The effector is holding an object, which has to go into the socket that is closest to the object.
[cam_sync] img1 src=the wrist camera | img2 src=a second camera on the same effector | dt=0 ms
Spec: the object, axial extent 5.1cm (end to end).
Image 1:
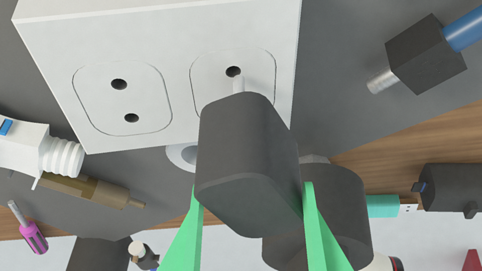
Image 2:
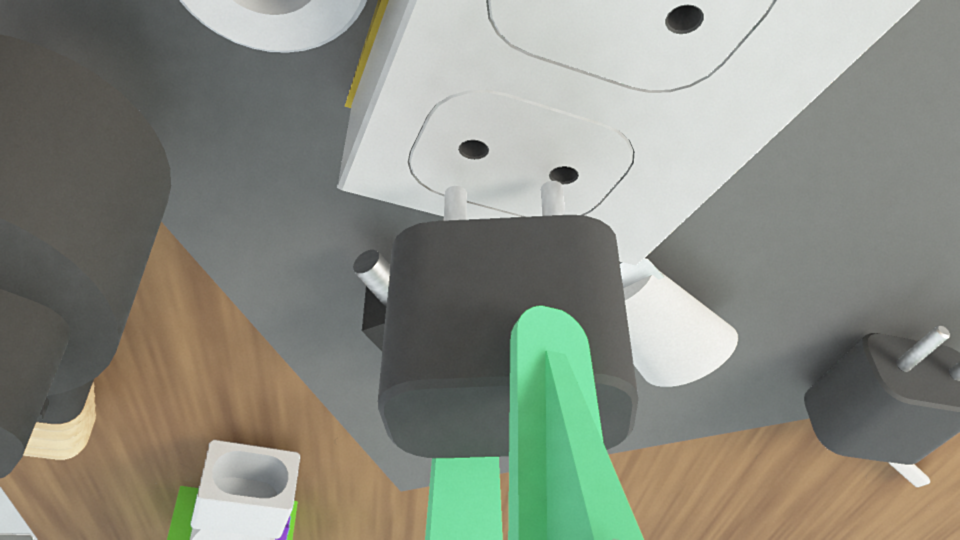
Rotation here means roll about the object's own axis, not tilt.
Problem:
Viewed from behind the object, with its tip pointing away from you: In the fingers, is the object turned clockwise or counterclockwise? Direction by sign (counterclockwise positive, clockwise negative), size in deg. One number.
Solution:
25.4
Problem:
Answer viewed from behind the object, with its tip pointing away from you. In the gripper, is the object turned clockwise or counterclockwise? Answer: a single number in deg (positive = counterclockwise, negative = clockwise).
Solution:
25.4
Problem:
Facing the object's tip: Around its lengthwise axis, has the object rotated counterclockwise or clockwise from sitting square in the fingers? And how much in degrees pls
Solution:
clockwise, 25.4°
